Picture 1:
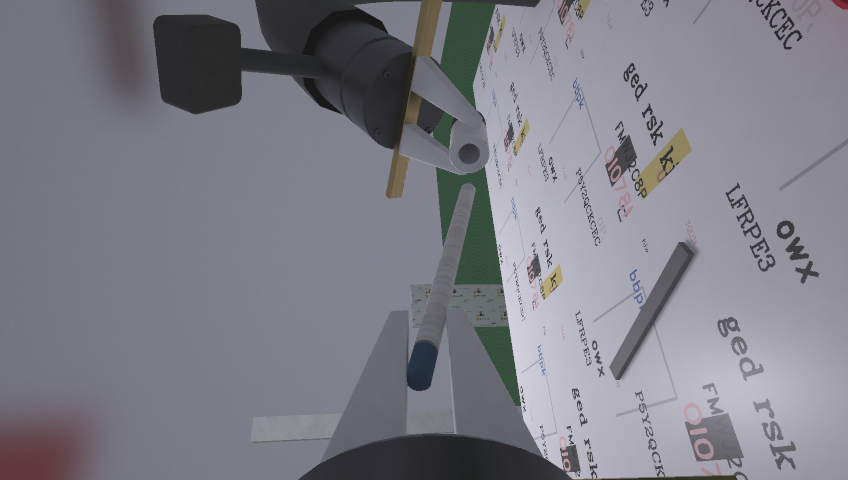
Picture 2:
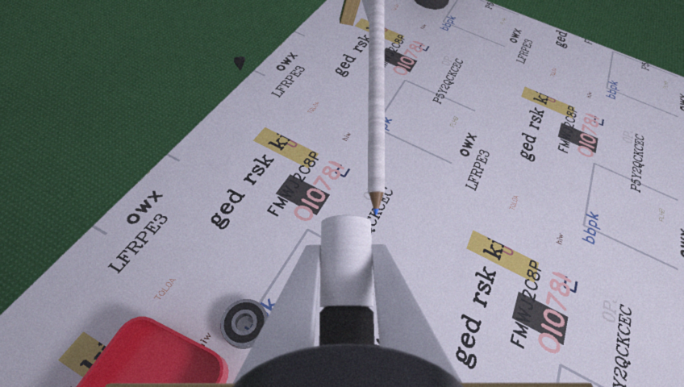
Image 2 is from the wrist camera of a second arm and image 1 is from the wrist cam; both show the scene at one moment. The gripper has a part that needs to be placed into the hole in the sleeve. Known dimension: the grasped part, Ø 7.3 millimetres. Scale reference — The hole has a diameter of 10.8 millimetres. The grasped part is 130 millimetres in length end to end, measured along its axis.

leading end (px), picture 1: (470, 182)
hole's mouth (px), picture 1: (469, 154)
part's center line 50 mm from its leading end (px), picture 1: (457, 231)
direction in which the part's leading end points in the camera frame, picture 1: [0.19, -0.52, 0.83]
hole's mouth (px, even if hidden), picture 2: (345, 221)
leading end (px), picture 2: (376, 214)
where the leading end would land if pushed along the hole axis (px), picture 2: (376, 224)
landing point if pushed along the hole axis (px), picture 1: (470, 178)

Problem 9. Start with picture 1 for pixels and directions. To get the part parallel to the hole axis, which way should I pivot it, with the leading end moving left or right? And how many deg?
left, 7°

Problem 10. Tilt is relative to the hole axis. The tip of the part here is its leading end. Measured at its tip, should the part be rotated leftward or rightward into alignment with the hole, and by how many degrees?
Leftward, 7°

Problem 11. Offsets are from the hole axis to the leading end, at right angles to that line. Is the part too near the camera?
No

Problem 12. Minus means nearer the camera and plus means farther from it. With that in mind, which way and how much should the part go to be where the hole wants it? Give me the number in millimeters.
-13.2 mm

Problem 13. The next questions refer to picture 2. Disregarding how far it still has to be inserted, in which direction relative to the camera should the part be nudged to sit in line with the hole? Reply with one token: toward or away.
toward

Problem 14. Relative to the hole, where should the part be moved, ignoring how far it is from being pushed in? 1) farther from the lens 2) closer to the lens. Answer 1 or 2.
2
